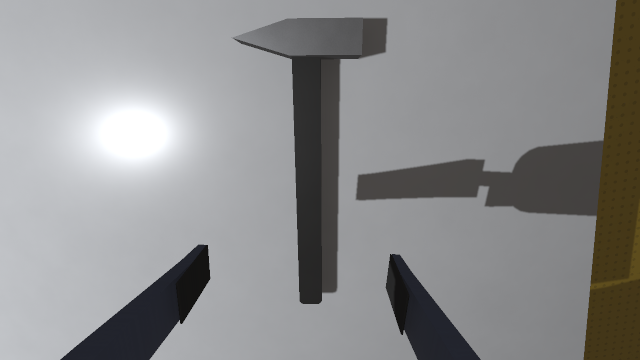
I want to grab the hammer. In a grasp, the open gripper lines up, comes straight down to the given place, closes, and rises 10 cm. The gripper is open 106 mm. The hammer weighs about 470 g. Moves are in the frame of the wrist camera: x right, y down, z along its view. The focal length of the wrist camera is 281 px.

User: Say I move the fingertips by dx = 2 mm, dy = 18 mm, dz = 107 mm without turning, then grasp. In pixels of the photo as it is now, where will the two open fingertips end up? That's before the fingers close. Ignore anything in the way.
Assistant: (254, 248) and (363, 254)

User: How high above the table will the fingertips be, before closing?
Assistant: 22 mm

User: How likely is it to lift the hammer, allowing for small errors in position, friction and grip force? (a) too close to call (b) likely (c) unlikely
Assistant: c
